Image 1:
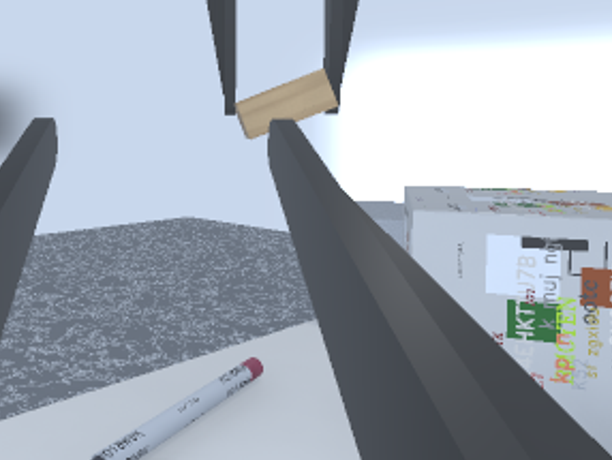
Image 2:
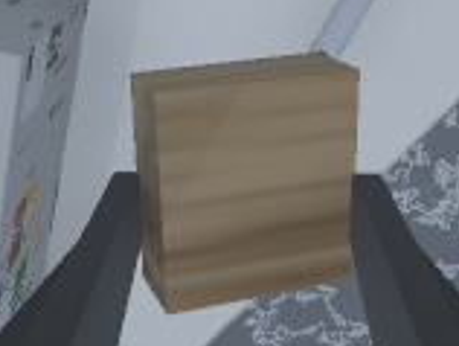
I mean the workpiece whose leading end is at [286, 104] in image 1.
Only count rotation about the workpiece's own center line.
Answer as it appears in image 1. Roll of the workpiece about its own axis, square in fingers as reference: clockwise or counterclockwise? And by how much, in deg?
counterclockwise, 22°
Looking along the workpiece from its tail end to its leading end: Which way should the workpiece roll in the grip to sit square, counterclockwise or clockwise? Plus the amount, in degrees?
counterclockwise, 22°
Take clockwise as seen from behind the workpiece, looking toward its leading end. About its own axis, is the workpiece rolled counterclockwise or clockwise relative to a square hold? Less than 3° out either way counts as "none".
clockwise
